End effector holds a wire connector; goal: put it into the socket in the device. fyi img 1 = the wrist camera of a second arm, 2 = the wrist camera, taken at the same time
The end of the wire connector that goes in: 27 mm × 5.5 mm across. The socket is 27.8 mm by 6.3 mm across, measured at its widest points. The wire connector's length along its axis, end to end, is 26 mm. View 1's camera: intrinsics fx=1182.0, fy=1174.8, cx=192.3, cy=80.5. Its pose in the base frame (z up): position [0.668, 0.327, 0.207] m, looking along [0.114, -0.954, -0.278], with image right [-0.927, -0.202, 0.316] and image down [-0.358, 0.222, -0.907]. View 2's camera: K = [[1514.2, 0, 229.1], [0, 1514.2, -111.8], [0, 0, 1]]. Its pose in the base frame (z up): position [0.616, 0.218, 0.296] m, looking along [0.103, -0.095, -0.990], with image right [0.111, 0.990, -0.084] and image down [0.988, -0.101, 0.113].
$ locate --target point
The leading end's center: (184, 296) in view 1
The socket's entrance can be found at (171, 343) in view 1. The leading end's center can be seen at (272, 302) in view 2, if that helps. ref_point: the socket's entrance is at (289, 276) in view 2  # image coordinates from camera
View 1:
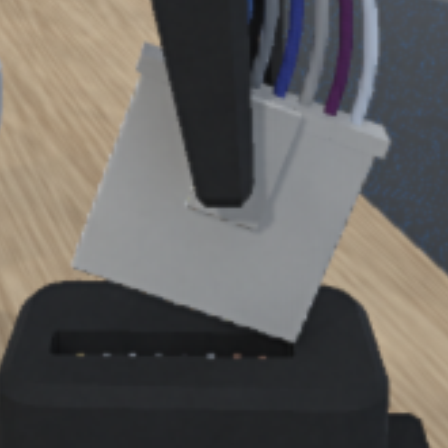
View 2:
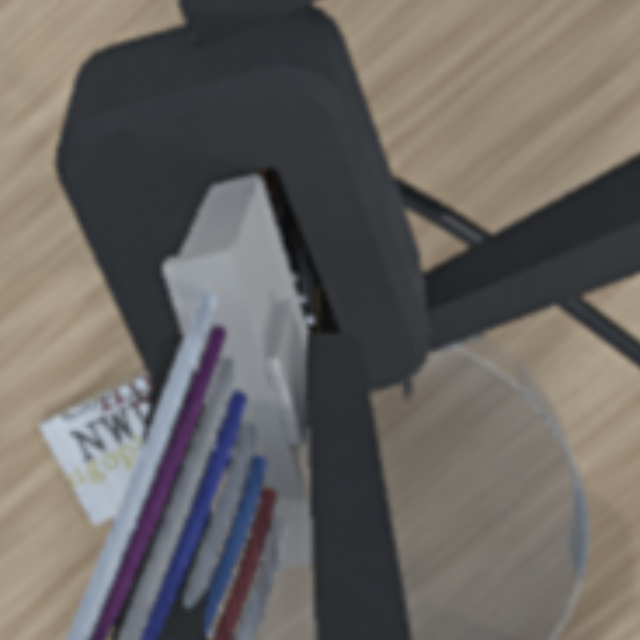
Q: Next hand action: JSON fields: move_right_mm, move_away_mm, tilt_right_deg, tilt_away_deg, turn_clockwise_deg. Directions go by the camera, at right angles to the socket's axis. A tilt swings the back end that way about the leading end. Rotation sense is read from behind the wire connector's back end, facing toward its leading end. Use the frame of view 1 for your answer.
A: {"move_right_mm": -1.3, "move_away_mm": -1.3, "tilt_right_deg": -19, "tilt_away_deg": 2, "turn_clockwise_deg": 0}

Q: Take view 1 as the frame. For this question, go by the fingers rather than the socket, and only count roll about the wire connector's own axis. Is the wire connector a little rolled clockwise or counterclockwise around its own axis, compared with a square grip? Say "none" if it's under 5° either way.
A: counterclockwise
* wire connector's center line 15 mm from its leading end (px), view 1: (229, 181)
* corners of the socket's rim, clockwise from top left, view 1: (54, 330), (290, 333), (295, 358), (47, 354)
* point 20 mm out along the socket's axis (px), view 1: (173, 178)
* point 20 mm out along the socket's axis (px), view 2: (287, 413)
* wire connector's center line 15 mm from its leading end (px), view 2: (257, 361)
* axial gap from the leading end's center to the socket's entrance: 5.3 mm
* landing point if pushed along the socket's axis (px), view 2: (273, 270)
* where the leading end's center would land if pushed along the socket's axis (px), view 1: (183, 338)

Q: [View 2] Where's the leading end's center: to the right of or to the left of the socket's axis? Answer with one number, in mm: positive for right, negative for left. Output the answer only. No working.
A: -1.7

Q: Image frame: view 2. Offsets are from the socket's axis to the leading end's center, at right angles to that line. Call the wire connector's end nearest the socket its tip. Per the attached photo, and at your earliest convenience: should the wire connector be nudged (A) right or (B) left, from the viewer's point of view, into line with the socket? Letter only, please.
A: A

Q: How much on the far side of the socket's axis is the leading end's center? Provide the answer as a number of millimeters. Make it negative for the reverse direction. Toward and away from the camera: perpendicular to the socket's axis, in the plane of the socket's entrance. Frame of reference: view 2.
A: -0.8
